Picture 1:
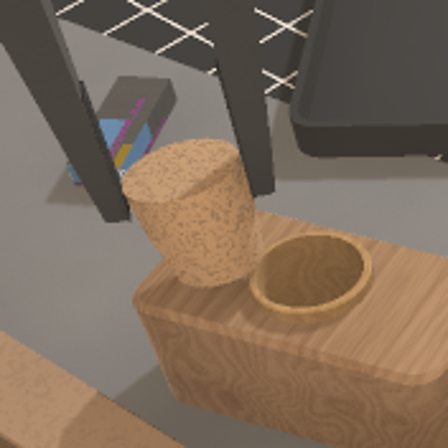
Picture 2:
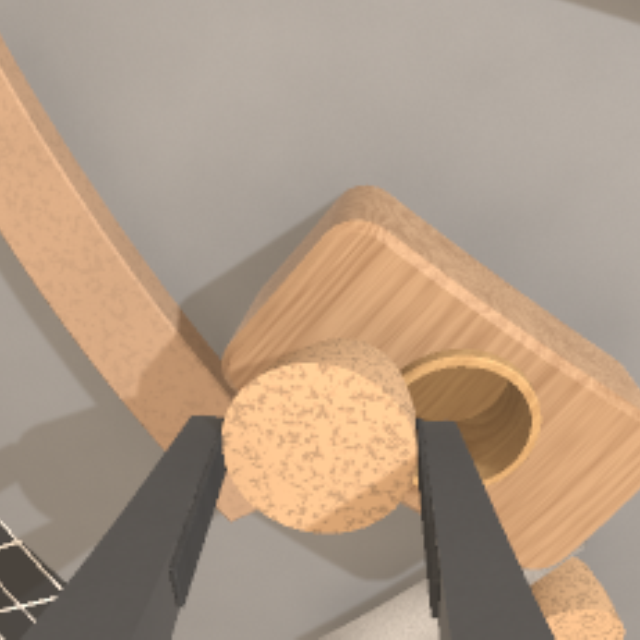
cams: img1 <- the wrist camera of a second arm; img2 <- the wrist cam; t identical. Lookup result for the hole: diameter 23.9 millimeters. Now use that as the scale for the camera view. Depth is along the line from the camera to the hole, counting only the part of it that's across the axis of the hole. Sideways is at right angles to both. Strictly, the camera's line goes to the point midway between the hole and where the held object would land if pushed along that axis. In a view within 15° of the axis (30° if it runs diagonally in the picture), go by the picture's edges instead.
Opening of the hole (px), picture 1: (309, 270)
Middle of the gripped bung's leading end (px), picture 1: (220, 261)
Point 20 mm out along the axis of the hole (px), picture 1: (288, 199)
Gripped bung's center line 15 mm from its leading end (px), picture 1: (194, 203)
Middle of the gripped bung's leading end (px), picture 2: (344, 396)
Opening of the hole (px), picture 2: (458, 429)
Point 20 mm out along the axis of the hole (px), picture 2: (469, 498)
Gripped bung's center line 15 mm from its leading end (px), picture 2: (327, 430)
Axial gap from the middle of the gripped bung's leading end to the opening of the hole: 2 mm
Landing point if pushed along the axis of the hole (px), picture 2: (344, 391)
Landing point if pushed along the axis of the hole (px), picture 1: (222, 267)
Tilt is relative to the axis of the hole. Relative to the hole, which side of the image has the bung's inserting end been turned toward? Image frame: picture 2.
Right
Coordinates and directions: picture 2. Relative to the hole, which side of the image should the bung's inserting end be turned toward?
Left
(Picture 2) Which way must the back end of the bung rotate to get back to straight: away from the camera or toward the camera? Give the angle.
Away from the camera, 9°
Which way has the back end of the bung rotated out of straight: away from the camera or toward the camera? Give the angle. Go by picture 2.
Toward the camera, 9°
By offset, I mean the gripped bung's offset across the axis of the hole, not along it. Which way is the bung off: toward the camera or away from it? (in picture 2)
Toward the camera, 8 mm.
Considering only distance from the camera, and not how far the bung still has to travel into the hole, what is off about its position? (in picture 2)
It is too close to the camera
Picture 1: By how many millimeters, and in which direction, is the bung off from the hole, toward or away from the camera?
8 mm away from the camera
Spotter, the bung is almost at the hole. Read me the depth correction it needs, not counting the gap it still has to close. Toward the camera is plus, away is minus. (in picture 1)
+8 mm
